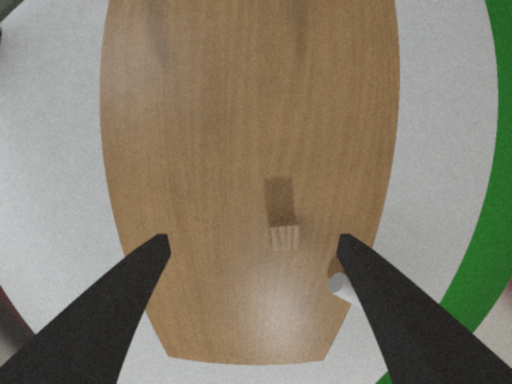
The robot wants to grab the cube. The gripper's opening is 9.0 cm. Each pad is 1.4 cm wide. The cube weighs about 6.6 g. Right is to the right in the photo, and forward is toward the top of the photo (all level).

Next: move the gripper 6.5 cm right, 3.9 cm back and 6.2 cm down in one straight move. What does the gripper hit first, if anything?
The cube
